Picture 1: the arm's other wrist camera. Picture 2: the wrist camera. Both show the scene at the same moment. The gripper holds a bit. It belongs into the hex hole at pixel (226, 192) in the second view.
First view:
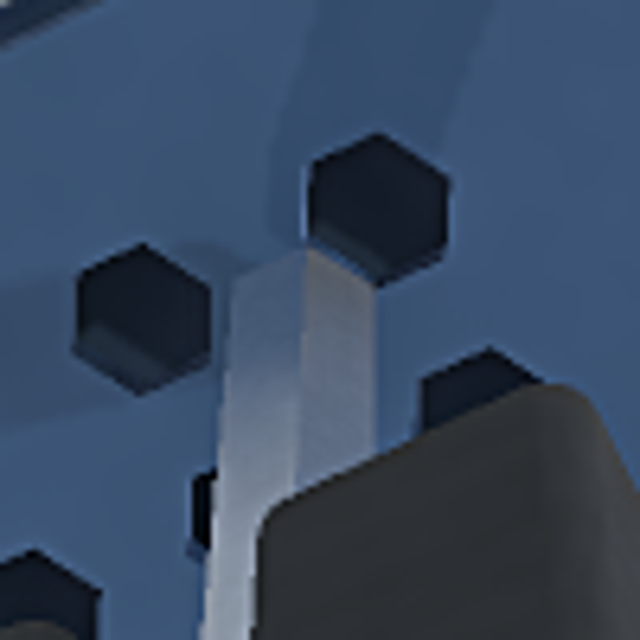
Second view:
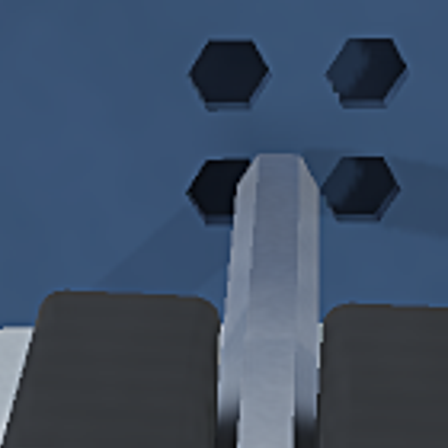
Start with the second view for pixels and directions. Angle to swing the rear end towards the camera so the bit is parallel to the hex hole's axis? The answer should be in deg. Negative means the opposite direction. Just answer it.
-5
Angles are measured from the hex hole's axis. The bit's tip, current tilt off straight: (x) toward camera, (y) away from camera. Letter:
y
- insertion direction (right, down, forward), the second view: [-0.06, -0.59, 0.81]
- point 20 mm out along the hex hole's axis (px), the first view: x=293, y=429
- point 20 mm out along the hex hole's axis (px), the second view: x=248, y=324
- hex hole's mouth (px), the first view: x=375, y=212
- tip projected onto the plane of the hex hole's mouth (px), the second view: x=274, y=170
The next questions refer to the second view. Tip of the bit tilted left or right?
Right
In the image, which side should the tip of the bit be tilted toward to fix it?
Left
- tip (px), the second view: x=277, y=185
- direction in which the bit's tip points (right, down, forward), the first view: [0.06, -0.53, 0.84]
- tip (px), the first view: x=302, y=318
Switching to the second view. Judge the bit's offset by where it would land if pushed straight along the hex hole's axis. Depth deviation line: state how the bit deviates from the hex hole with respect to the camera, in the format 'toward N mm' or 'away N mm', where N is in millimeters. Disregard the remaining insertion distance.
toward 1.0 mm
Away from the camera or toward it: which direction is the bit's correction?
Away from the camera.
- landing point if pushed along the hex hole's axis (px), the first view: x=312, y=292
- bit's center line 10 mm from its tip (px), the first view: x=297, y=428
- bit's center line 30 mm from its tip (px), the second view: x=268, y=373
